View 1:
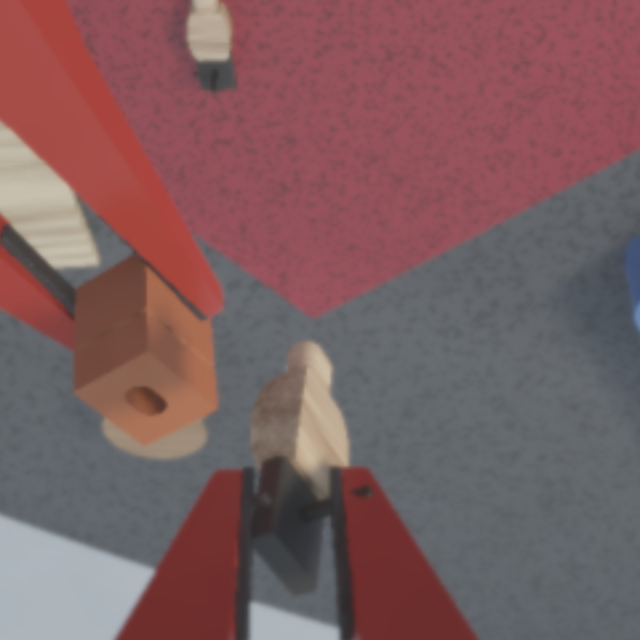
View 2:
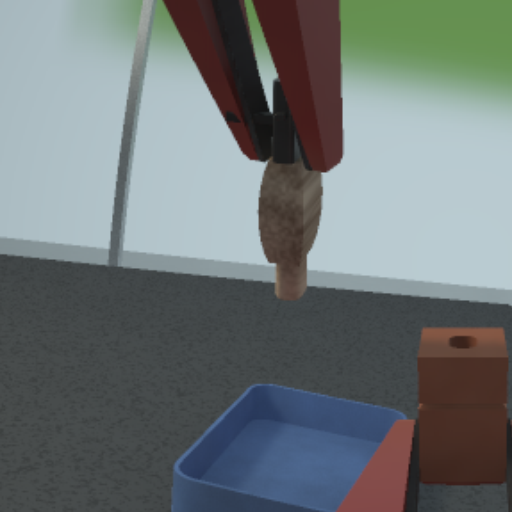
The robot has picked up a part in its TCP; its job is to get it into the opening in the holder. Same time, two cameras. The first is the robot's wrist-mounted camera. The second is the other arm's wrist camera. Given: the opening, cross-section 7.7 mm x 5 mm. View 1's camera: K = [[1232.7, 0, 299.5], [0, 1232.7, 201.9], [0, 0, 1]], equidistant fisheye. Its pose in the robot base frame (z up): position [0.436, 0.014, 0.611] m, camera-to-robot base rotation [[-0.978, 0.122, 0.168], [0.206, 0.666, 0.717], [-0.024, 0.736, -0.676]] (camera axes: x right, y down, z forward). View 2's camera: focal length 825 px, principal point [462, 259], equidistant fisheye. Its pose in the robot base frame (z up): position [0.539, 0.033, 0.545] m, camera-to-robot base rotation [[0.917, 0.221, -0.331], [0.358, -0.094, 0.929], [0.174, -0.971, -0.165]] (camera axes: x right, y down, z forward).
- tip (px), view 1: [310, 359]
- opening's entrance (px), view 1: [146, 401]
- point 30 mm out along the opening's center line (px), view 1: [151, 564]
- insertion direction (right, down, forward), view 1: [-0.11, -0.65, 0.75]
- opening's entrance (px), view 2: [462, 341]
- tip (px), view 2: [291, 291]
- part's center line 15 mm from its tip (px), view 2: [291, 211]
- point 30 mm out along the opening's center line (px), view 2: [462, 169]
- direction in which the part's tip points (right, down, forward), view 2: [-0.08, 0.91, 0.41]
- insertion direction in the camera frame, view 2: [0.00, 0.98, 0.19]
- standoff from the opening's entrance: 0.0090 m
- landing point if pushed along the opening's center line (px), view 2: [293, 341]
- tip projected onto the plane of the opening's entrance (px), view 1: [303, 313]
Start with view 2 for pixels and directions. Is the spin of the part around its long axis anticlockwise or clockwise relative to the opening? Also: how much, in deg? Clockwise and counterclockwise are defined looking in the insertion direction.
5° clockwise
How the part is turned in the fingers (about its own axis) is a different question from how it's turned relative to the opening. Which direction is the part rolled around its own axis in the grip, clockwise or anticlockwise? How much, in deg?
29° anticlockwise
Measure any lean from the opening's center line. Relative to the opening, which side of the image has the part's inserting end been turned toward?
Left
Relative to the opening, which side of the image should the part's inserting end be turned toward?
Right
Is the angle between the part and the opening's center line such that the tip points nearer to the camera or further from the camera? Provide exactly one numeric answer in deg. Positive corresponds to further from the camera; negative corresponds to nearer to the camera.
14
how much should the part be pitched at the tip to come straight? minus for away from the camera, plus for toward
+14°
